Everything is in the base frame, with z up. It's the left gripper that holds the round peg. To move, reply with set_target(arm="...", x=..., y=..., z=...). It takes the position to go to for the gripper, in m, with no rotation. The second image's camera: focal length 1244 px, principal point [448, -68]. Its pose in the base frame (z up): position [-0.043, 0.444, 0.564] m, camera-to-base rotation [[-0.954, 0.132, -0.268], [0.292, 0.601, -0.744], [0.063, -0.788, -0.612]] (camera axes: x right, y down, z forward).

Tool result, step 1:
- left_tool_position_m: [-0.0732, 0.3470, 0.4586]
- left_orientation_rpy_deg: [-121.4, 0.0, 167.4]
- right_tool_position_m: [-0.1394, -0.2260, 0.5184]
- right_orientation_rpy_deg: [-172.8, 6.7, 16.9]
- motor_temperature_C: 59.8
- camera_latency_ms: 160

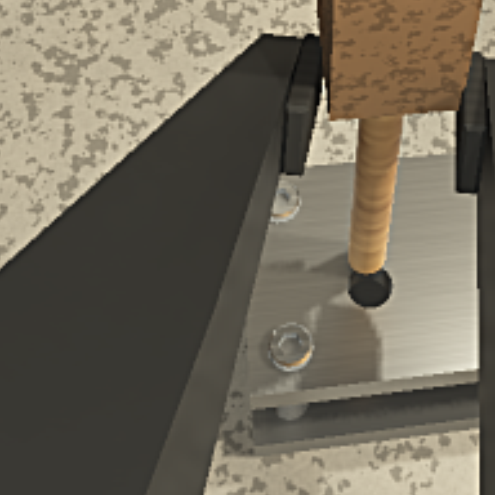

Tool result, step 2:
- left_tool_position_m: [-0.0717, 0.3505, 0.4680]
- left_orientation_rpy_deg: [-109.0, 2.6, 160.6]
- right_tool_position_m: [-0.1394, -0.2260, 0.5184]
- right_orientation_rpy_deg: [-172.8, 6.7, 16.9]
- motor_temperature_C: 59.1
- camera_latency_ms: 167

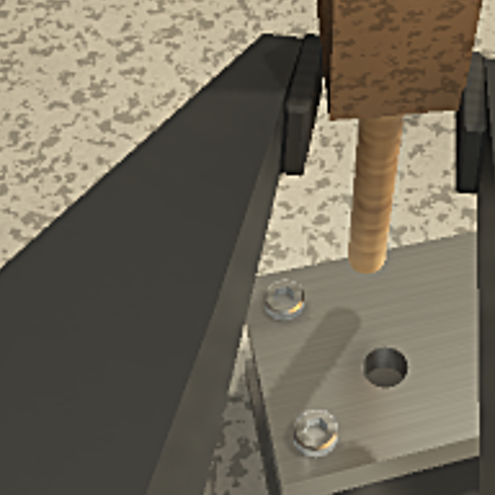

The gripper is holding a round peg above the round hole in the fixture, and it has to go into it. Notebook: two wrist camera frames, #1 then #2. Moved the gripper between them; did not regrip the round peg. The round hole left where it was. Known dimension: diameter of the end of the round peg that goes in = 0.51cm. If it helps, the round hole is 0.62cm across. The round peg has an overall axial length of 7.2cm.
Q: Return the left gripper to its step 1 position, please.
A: set_target(arm="left", x=-0.0732, y=0.3470, z=0.4586)
